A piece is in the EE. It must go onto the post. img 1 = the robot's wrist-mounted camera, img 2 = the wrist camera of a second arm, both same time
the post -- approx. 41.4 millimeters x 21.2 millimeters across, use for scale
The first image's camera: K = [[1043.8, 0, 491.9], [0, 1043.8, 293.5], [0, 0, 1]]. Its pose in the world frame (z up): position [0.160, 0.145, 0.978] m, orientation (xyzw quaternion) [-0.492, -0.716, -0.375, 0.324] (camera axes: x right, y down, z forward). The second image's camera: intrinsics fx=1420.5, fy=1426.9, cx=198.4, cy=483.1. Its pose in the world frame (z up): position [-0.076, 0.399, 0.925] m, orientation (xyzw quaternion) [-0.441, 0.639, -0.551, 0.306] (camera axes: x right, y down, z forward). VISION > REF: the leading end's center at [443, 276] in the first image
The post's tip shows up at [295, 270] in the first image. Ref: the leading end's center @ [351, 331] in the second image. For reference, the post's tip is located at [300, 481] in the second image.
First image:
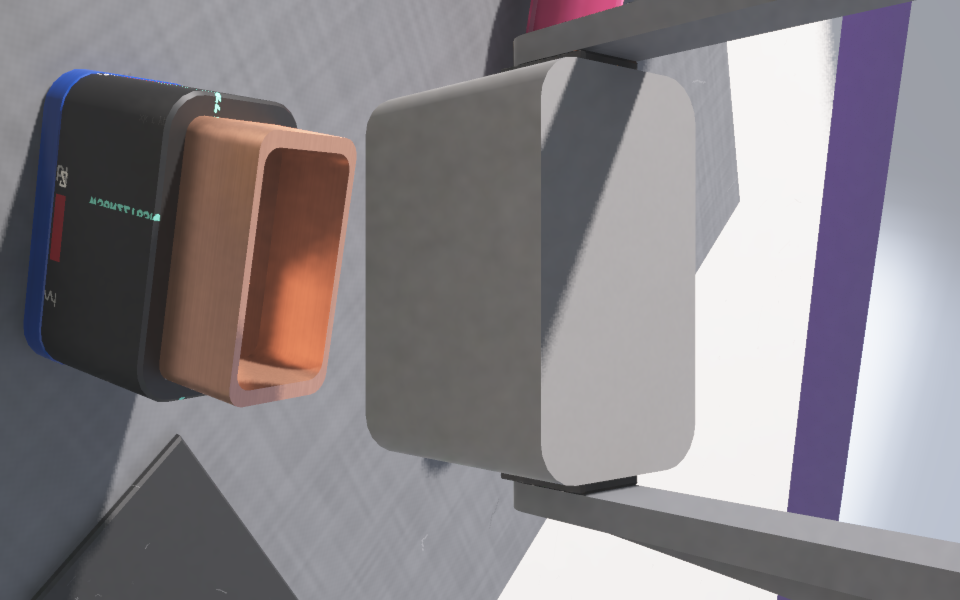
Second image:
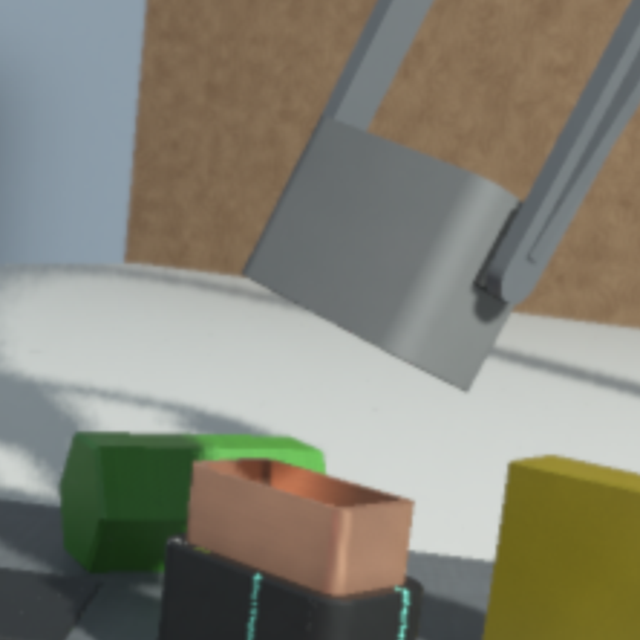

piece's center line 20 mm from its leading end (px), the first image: [546, 273]
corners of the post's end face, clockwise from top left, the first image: [262, 127], [359, 139], [323, 391], [226, 410]
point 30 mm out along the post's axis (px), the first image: [456, 315]
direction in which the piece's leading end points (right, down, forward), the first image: [-0.66, 0.00, 0.75]
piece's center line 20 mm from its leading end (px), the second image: [402, 232]
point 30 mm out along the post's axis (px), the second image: [318, 322]
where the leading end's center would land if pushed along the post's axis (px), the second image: [332, 486]
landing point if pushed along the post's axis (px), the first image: [285, 235]
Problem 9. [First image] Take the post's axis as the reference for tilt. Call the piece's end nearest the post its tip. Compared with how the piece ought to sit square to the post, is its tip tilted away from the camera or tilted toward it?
Away from the camera
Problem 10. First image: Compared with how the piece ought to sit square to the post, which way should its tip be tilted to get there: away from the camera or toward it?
Toward it
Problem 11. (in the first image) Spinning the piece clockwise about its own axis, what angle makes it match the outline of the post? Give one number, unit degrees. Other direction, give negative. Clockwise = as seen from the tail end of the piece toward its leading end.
-1
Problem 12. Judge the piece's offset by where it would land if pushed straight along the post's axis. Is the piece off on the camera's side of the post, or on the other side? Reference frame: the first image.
the camera's side
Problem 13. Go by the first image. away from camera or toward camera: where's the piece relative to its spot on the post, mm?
toward camera, 4.1 mm
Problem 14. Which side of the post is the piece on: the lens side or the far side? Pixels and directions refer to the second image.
the lens side
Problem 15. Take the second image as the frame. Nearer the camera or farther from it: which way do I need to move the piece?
Farther from it.
